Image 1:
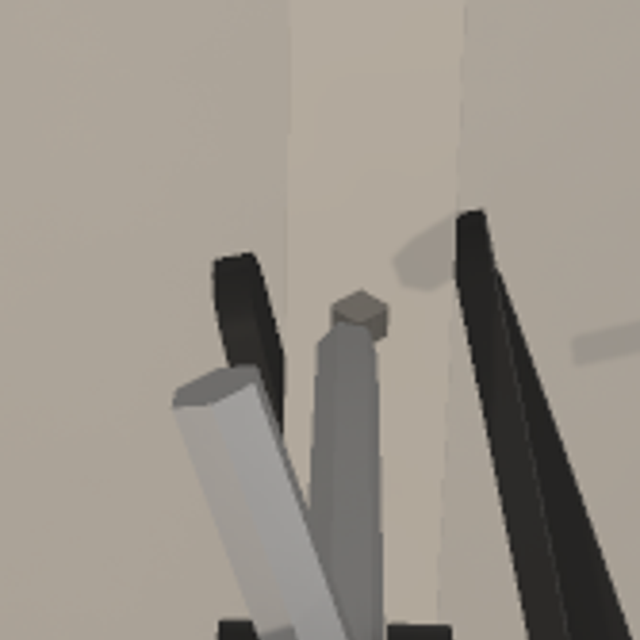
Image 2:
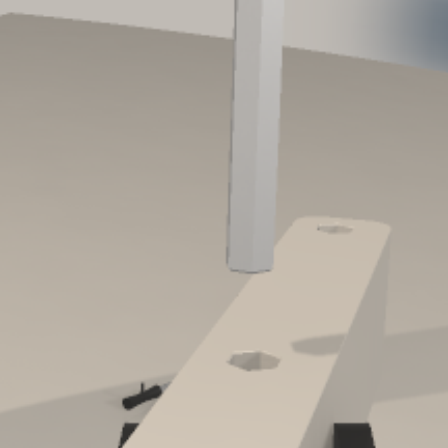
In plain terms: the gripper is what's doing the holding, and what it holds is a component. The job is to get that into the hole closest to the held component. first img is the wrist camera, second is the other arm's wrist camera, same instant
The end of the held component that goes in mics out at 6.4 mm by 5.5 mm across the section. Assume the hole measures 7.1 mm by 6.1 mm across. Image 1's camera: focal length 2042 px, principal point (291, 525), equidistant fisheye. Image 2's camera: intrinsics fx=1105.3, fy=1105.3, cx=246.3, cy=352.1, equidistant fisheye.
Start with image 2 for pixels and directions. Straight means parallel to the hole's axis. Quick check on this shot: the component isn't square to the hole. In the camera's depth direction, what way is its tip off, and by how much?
Toward the camera, 3°
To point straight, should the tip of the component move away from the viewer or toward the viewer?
away
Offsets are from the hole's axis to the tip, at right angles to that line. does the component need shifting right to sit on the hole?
yes
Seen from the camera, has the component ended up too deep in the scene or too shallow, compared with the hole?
Too deep
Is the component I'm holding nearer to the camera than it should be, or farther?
It's farther than it should be.
